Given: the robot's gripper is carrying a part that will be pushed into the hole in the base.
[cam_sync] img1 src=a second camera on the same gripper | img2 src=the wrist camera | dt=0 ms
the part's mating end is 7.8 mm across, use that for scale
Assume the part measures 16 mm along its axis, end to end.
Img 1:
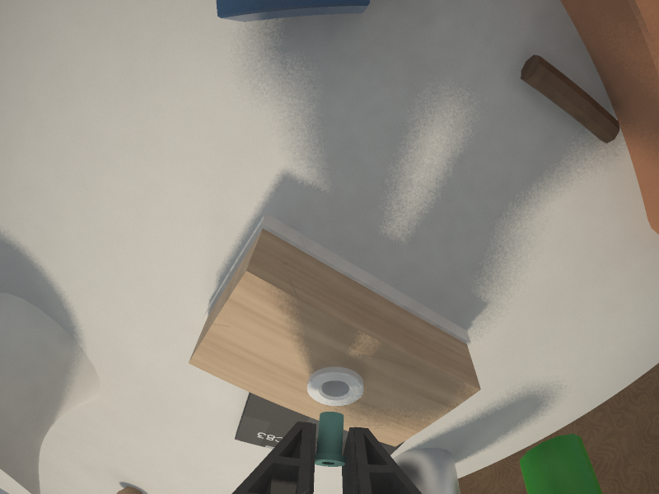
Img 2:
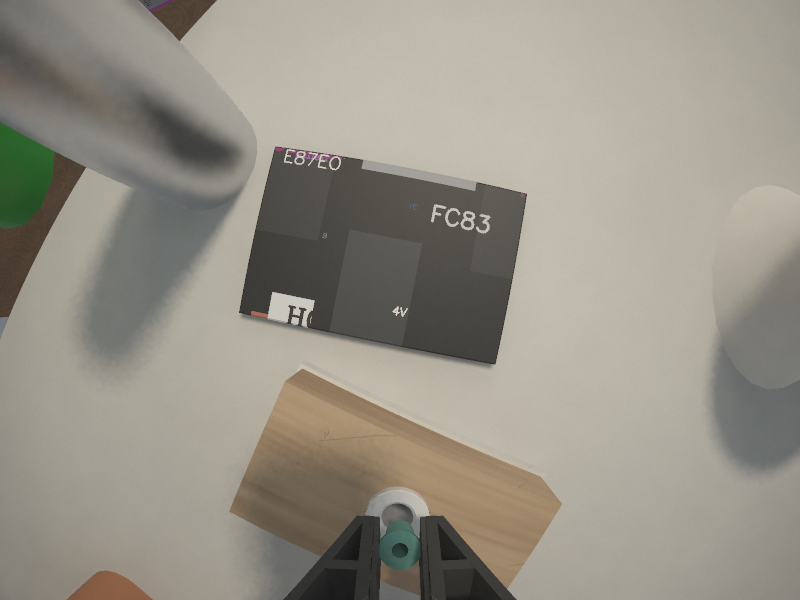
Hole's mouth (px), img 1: (335, 390)
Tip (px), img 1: (331, 415)
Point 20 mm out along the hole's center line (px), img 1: (333, 441)
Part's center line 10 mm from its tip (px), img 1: (329, 444)
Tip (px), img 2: (400, 533)
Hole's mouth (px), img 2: (397, 518)
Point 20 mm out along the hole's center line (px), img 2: (396, 553)
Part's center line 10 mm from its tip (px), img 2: (400, 543)
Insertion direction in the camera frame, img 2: [0.00, -0.01, 1.00]
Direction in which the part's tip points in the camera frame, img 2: [0.00, 0.23, 0.97]
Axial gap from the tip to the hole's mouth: 10.0 mm
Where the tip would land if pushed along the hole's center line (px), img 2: (400, 517)
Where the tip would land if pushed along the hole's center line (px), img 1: (332, 391)
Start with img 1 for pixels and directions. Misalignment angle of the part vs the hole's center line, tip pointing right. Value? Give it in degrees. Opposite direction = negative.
2
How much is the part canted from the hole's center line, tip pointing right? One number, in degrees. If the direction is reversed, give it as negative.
2
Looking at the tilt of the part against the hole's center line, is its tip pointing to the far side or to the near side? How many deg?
Near side, 14°
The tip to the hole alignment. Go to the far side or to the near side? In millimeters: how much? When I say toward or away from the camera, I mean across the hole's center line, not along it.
Near side, 0.5 mm
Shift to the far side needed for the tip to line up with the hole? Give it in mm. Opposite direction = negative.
-0.5
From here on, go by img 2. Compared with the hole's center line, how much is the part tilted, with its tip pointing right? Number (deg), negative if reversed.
0
